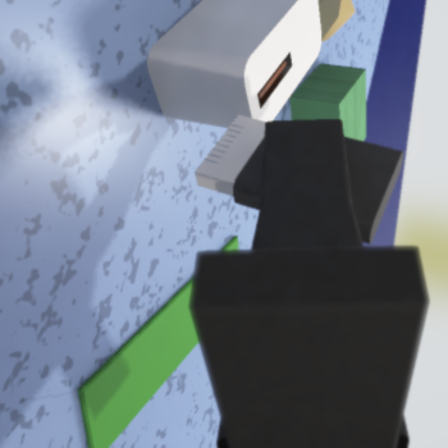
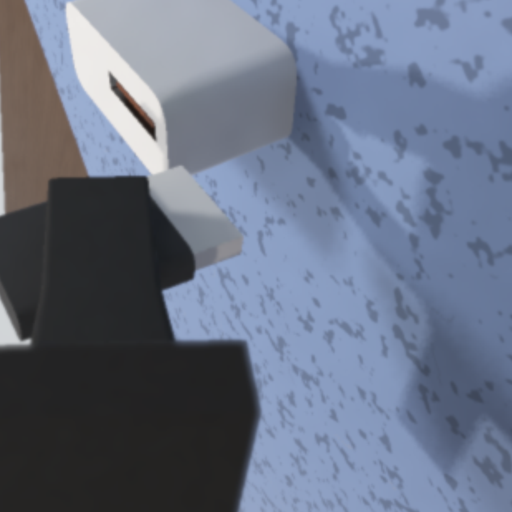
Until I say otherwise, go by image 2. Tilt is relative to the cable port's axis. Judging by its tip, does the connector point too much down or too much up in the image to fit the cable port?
down
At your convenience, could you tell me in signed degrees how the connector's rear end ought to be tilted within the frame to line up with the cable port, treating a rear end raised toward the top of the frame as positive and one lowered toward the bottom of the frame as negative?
-4.1°
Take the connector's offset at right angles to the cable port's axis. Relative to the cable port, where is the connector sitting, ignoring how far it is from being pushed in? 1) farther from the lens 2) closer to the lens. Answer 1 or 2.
2
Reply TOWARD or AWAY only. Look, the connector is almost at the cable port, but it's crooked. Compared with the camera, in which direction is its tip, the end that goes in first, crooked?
AWAY
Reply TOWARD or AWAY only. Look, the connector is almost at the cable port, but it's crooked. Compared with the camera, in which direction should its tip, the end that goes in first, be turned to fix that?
TOWARD
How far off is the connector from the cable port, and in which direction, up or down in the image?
27.2 mm down
